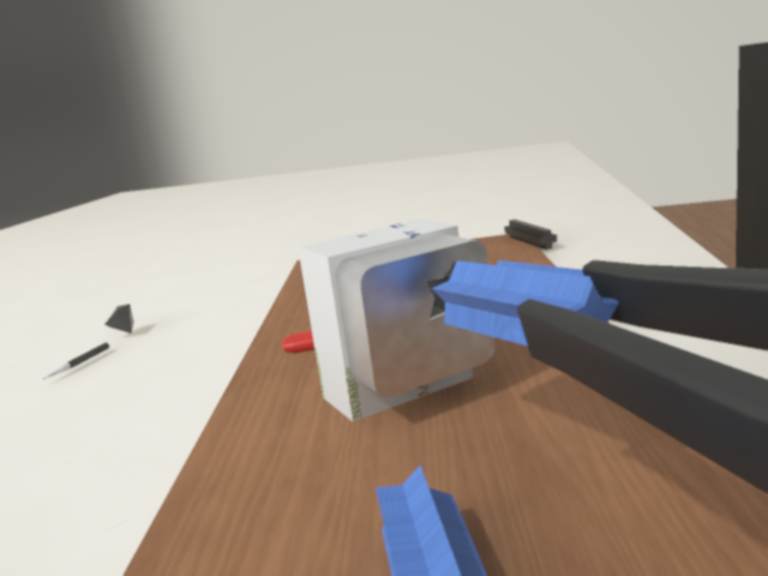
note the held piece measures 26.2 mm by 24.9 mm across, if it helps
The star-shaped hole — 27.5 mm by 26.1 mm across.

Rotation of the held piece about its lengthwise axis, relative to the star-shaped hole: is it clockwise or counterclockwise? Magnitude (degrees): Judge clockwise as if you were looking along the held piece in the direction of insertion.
13° counterclockwise
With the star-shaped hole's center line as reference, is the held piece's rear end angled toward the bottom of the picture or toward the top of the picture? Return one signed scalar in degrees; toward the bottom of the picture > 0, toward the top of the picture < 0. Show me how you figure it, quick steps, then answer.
Tip at [457, 293]
30 mm back along its center line: [503, 302]
If it were straight, that would be at [503, 308]
The difference has a component of 6.0 px toward the top of the picture
At about 2.67 px/mm, that's 6.0 / 2.67 = 2.2 mm
Its rear end leans asin(2.2 / 30) = 4° that way, so its tip points toward the bottom of the picture
So: -4
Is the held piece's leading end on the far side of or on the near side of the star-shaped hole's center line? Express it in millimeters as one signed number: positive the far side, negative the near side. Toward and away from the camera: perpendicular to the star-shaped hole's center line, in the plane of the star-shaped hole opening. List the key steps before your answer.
Tip at [457, 293], star-shaped hole at [450, 293]
Gap along the axis ≈ 13.8 mm
Pushed straight in, it lands at [439, 287]
Its miss has a component of 12.8 px to the near side
Scale that way ≈ 1.88 px/mm
Offset = 12.8 / 1.88 = 6.8 mm
So: -6.8
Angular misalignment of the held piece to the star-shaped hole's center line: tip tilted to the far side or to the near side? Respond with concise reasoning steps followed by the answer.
If it were straight, the held piece would be seen about 37° from end-on
It's seen about 35° from end-on
Its rear end leans 37 - 35 = 2° to the near side, so its tip points to the far side
So: Far side
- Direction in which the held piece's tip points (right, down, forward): [-0.47, -0.10, 0.88]
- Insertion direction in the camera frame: [-0.48, -0.18, 0.86]
